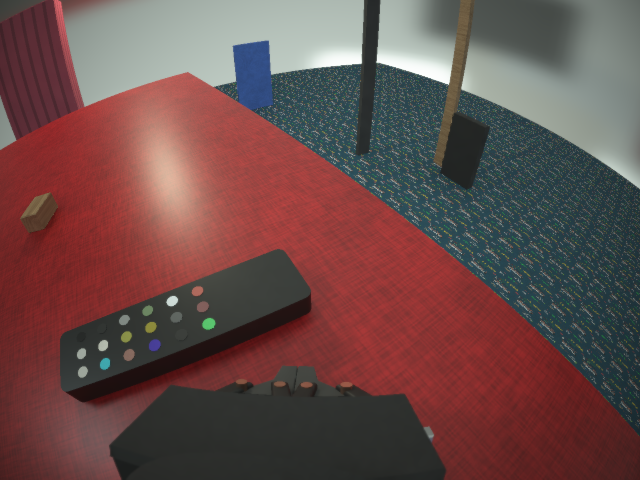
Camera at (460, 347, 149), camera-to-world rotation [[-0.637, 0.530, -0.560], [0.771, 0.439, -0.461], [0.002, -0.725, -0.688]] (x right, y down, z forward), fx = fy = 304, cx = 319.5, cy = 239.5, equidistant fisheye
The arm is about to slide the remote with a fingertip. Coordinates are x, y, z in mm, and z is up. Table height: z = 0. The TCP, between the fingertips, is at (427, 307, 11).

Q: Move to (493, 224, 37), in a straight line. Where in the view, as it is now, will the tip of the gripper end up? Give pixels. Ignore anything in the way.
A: (85, 328)

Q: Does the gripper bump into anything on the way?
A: No

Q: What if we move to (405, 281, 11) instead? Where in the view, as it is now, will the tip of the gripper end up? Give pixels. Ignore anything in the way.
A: (289, 318)
